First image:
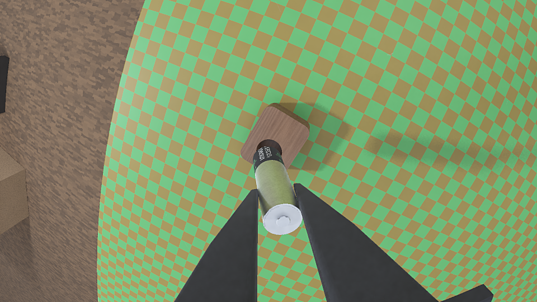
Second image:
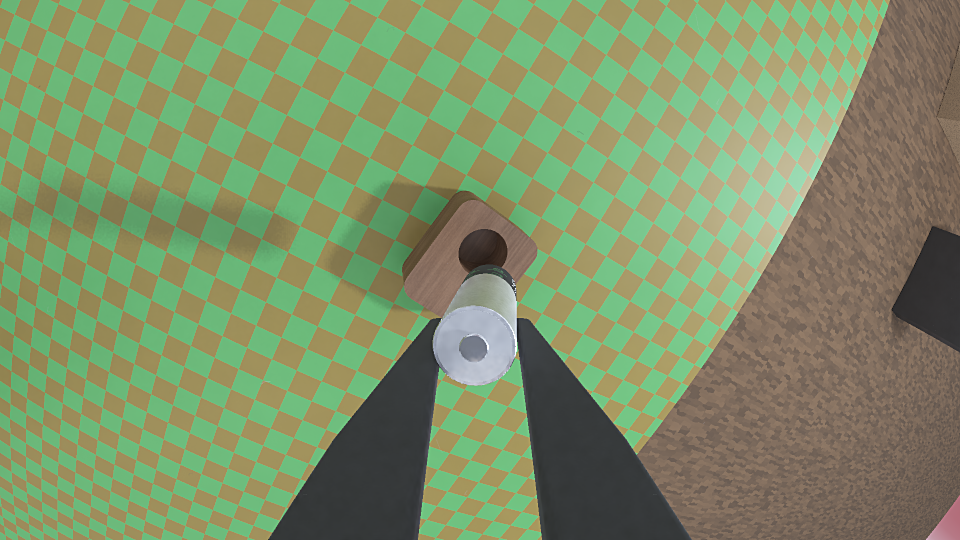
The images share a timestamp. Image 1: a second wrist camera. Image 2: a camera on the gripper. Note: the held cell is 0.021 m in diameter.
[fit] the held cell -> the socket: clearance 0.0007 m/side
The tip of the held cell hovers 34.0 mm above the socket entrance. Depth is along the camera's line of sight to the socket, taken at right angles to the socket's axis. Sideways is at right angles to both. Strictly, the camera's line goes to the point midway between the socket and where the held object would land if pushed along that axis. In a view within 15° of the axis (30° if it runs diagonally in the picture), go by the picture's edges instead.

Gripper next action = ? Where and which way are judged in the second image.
Swing the held cell's rear end 8 deg to the right and 16 deg away from the viewer, pivoting on its tip. Move the held cell 6.1 mm to the right and 1.8 mm toward the viewer. Then guide it straight in.
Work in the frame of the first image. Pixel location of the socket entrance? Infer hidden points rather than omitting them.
x=269, y=151
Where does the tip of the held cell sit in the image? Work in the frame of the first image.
x=266, y=159
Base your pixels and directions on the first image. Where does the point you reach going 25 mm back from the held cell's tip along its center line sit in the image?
x=271, y=176
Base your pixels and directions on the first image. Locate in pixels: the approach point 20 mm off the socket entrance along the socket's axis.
x=265, y=159
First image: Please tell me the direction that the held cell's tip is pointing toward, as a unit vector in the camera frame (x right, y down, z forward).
[-0.12, -0.43, 0.90]
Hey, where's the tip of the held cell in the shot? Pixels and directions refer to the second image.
x=489, y=291
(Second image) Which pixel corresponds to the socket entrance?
x=483, y=253
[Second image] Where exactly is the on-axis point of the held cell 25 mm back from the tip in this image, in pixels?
x=485, y=306
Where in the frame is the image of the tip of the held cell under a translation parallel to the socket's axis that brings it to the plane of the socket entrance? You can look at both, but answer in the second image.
x=473, y=263
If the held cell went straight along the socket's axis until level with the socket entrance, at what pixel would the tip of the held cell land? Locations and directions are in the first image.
x=273, y=146
